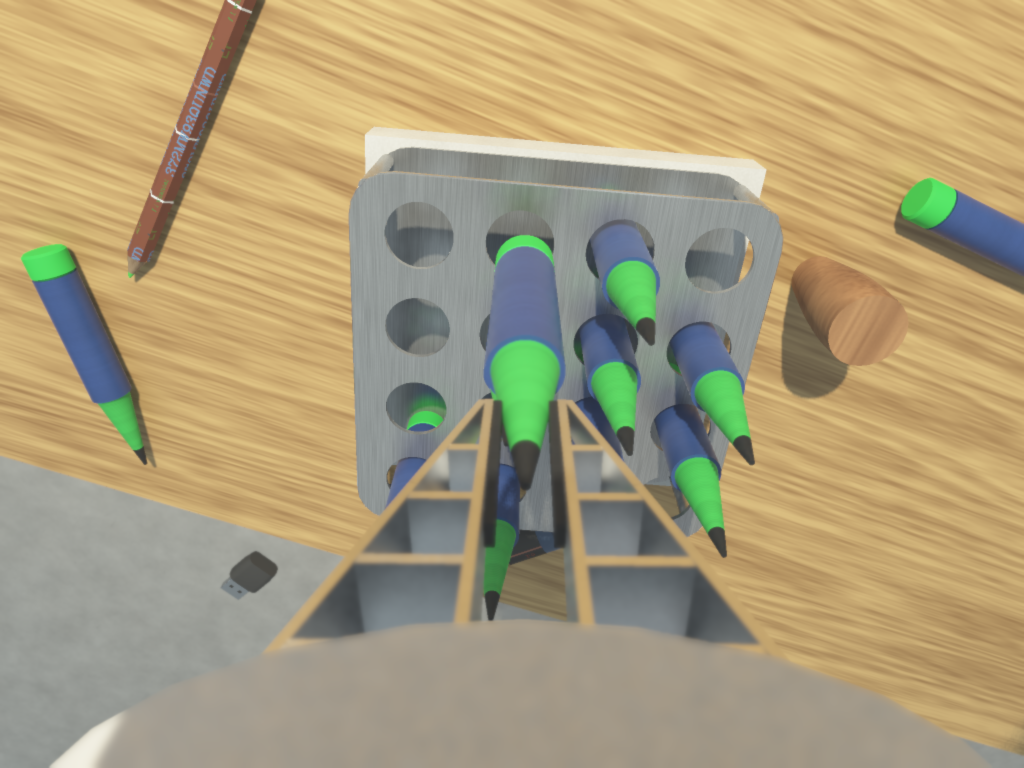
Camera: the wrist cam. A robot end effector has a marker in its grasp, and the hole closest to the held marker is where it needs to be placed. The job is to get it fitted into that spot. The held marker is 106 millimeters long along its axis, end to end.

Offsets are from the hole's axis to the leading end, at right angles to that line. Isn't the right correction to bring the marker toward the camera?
No
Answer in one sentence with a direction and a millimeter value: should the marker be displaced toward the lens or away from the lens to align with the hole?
It should be displaced 3.1 mm away from the lens.
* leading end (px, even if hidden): (524, 262)
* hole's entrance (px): (519, 244)
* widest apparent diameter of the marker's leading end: 51 px
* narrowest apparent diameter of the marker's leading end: 48 px
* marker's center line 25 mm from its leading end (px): (524, 294)
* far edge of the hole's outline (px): (519, 277)
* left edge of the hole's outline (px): (485, 244)
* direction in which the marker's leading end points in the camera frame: [0.01, -0.49, 0.87]
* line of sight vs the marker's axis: 19°
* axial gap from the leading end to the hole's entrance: 25.5 mm
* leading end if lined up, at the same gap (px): (519, 272)
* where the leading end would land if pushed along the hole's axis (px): (524, 235)
